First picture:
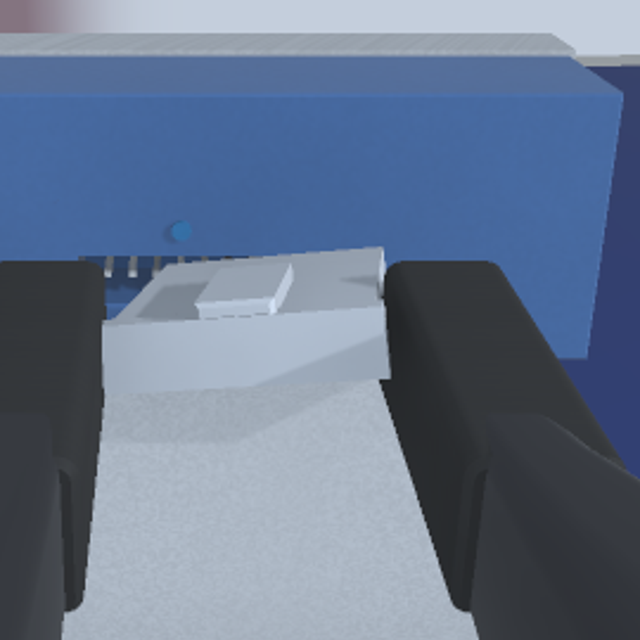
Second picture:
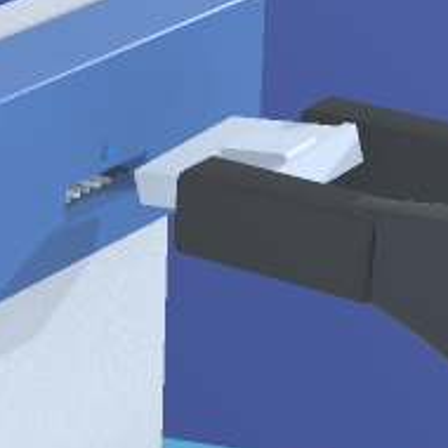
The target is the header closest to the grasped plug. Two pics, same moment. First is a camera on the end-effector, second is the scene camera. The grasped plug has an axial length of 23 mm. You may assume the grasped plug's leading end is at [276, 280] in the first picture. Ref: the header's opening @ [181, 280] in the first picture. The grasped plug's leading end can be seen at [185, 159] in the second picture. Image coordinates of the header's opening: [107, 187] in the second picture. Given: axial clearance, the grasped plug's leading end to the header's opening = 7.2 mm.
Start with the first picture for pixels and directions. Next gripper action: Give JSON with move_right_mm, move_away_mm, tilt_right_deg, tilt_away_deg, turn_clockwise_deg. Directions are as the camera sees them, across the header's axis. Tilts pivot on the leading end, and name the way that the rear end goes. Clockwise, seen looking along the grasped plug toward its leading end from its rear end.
{"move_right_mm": -9.2, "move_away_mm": 2.0, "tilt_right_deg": 11, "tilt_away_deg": 11, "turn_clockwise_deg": 9}
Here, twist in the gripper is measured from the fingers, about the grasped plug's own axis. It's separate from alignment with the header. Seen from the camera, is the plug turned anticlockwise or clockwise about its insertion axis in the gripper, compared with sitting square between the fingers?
Anticlockwise
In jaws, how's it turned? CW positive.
-8°
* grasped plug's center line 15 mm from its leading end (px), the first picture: [253, 324]
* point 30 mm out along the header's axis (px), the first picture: [184, 437]
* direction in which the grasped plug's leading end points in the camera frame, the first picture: [0.21, -0.18, 0.96]
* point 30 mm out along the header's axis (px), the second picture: [294, 231]
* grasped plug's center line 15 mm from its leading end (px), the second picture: [264, 168]
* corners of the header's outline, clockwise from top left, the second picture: [65, 189], [147, 150], [146, 184], [65, 225]
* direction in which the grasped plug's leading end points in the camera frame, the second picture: [-0.64, -0.11, 0.76]
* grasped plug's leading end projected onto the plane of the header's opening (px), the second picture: [142, 149]
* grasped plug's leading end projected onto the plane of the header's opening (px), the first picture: [269, 251]
